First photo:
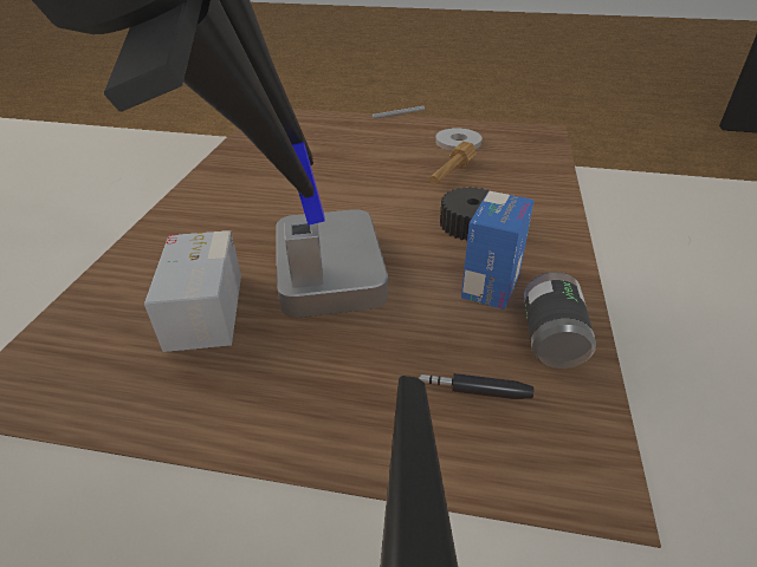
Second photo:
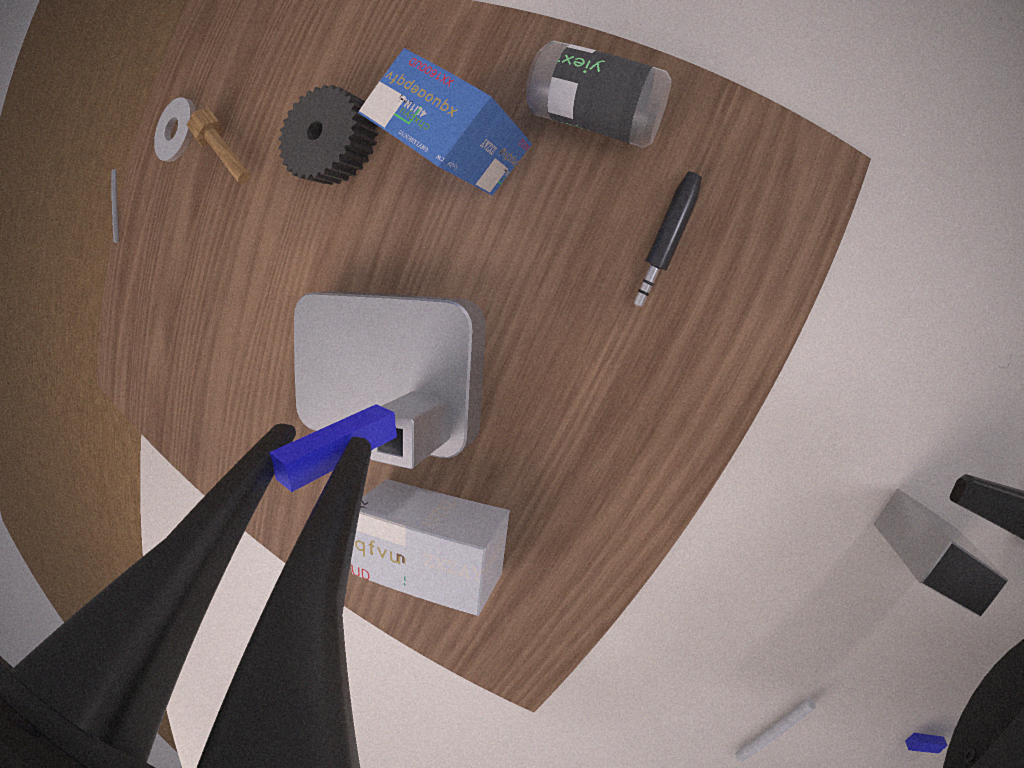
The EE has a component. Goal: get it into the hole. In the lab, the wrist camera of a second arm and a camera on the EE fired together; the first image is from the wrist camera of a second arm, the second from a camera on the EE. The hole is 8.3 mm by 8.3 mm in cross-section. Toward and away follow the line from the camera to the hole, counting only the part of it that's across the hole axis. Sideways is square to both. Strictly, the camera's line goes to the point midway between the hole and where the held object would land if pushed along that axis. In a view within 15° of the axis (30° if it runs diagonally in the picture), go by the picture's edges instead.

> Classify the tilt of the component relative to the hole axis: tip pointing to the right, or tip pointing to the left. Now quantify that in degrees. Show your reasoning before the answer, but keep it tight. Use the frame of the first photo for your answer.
Tip at [316, 221]
30 mm back along its center line: [298, 155]
If it were straight, that would be at [310, 160]
The difference has a component of 11.7 px to the left
At about 2.37 px/mm, that's 11.7 / 2.37 = 4.9 mm
Its rear end leans asin(4.9 / 30) = 9° that way, so its tip points to the right
Answer: 9 deg right

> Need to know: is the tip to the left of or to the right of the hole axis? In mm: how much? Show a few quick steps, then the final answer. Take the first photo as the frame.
Tip at [316, 221], hole at [301, 228]
Gap along the axis ≈ 3.8 mm
Pushed straight in, it lands at [317, 228]
Its miss has a component of 16.2 px to the right
Scale that way ≈ 2.2 px/mm
Offset = 16.2 / 2.2 = 7.4 mm
Answer: 7.4 mm right

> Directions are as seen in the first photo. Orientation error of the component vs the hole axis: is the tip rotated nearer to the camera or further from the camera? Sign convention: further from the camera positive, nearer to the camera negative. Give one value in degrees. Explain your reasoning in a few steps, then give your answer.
If it were straight, the component would be seen about 59° from end-on
It's seen about 78° from end-on
Its rear end leans 78 - 59 = 19° further from the camera, so its tip points nearer to the camera
Answer: -19
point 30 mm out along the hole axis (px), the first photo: [293, 168]
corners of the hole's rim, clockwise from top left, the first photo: [291, 224], [309, 223], [310, 232], [292, 234]
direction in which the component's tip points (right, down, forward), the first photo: [0.22, 0.91, 0.36]
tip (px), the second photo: [386, 420]
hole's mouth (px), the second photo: [389, 440]
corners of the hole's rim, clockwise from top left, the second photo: [377, 424], [402, 429], [402, 456], [377, 451]
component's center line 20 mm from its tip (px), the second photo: [328, 448]
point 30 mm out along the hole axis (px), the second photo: [328, 478]
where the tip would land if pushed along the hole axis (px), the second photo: [392, 416]

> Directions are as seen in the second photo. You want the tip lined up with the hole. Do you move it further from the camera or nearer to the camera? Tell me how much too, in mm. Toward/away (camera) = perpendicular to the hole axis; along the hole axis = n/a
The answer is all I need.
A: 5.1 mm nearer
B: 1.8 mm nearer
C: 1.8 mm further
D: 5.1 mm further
D

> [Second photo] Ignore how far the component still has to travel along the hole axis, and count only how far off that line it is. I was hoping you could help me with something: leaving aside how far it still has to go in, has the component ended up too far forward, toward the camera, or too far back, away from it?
forward
